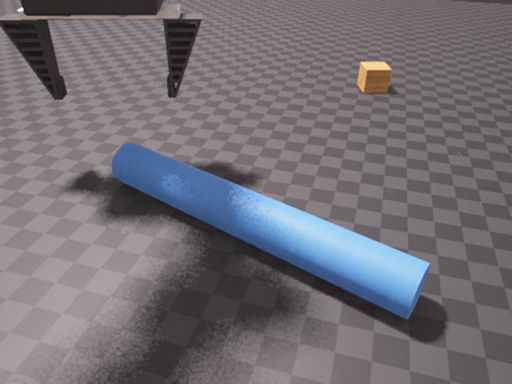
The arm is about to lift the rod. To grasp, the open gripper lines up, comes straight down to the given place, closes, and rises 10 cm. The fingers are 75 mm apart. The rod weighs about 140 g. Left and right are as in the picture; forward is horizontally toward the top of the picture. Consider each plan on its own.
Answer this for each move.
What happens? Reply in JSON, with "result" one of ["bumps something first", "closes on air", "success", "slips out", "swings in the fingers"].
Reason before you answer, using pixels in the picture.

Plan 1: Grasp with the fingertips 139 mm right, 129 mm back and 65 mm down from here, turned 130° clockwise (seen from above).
Open fingertips: (283, 334) and (346, 253)
Their height above the table: -7 mm
Way in: a finger hits the table at (340, 240).
Answer: {"result": "bumps something first"}

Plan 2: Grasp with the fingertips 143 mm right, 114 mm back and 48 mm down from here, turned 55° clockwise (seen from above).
Open fingertips: (281, 220) and (378, 288)
Their height above the table: 9 mm
Way in: a finger hits the rod at (394, 257).
Answer: {"result": "bumps something first"}
